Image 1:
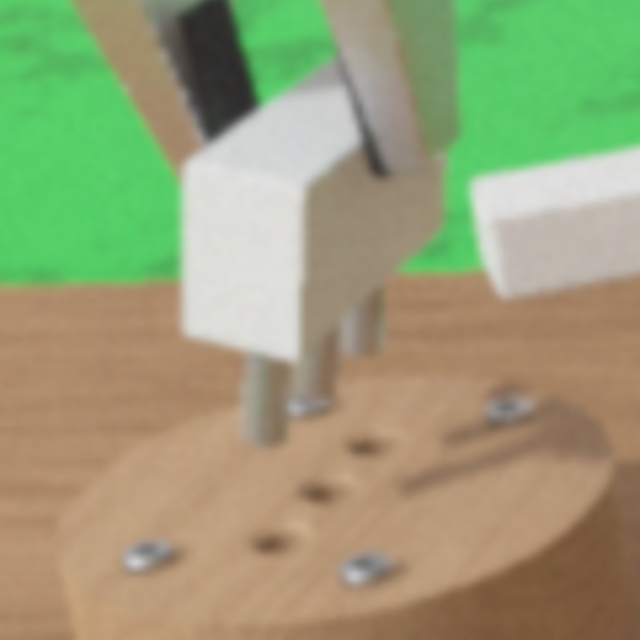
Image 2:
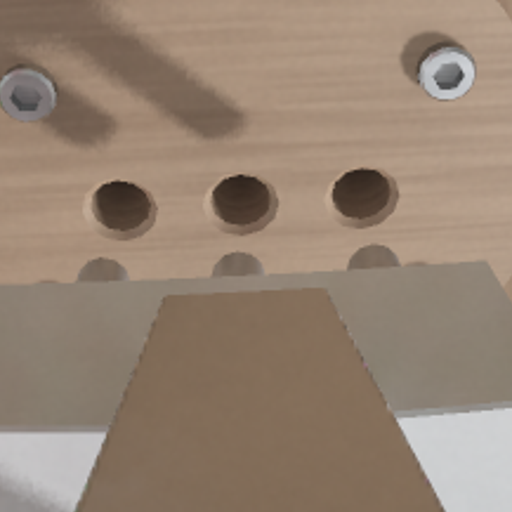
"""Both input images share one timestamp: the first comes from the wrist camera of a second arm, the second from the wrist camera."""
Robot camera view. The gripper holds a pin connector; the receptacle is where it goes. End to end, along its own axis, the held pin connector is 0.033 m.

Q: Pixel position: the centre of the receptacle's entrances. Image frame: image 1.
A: (329, 488)

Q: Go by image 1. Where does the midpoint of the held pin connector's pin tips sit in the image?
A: (314, 391)

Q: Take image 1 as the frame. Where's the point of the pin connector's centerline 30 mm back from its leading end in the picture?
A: (323, 137)

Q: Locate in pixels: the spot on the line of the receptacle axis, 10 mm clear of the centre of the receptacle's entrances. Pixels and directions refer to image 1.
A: (314, 406)

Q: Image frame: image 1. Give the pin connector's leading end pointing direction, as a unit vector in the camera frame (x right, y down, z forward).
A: [-0.07, 0.90, 0.44]

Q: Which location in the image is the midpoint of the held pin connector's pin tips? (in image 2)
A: (238, 276)

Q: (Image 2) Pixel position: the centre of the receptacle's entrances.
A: (241, 204)

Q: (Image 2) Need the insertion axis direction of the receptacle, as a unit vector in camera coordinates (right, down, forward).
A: [-0.01, -0.49, 0.87]

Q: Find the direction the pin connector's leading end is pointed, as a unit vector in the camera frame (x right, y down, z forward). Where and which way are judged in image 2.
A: [0.00, -0.29, 0.96]

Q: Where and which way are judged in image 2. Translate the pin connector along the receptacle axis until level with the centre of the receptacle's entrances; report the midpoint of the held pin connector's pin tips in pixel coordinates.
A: (235, 204)

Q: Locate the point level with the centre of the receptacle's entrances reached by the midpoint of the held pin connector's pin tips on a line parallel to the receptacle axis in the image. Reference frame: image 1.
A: (331, 486)

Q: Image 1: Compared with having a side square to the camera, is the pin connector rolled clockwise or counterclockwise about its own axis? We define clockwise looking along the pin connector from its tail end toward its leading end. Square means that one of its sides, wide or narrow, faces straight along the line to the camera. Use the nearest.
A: Clockwise

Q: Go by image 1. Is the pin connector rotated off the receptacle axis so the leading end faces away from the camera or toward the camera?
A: Away

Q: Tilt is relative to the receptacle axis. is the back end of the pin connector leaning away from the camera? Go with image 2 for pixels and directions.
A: no

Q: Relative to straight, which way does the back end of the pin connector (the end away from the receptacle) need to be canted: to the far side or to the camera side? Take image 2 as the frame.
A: Far side
